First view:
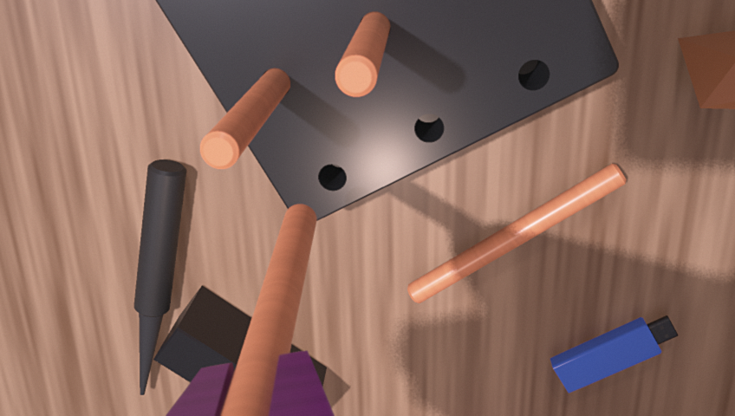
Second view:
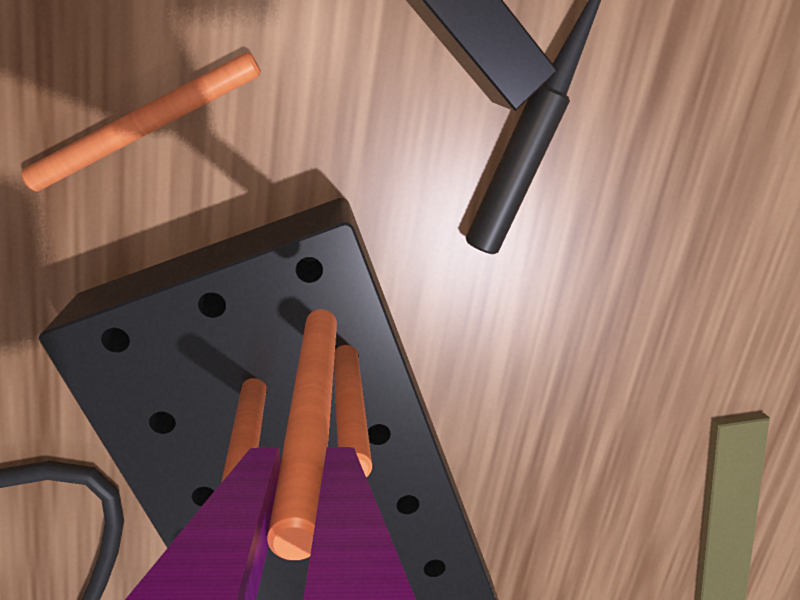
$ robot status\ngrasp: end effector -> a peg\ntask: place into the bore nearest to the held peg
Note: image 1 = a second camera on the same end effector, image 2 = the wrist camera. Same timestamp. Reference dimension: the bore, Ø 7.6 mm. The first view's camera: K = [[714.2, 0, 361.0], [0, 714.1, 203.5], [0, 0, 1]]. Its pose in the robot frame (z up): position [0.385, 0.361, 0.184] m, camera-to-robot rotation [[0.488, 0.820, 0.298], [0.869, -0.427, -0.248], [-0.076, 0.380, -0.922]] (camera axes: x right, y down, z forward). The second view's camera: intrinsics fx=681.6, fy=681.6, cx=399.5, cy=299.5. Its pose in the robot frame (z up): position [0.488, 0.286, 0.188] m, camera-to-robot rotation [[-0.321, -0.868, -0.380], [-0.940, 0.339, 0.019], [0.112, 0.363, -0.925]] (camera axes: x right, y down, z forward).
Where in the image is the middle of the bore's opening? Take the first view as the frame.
(332, 177)

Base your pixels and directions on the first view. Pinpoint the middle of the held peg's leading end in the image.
(301, 217)

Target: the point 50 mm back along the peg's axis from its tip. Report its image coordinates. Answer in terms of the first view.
(269, 339)

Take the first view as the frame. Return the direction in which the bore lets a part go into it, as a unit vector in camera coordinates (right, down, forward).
[0.08, -0.38, 0.92]

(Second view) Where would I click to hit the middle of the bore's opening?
(309, 269)

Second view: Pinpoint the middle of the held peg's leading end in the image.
(321, 321)

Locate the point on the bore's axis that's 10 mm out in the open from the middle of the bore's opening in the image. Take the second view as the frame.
(308, 282)

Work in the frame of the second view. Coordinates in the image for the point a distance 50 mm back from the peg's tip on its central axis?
(306, 441)

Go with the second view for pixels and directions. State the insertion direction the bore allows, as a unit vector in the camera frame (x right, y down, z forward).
[-0.11, -0.36, 0.92]

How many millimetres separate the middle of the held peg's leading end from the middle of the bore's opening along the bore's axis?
31.0 mm

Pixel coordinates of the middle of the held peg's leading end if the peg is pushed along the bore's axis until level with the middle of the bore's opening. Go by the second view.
(320, 277)

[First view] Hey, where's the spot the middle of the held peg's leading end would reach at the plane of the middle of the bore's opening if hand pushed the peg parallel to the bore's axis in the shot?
(319, 170)

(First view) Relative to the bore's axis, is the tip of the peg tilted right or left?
left

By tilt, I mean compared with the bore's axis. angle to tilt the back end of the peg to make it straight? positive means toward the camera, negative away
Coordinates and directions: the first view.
-2°

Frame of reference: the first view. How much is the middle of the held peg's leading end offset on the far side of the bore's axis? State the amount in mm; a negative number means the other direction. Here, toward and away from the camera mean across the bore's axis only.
-0.6

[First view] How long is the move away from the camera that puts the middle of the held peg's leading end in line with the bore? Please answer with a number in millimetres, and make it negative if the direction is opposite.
0.6

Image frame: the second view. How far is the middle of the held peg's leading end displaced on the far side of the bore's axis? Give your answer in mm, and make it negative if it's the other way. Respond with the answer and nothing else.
2.3

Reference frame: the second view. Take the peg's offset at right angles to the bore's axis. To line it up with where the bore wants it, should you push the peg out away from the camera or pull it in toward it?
Pull in
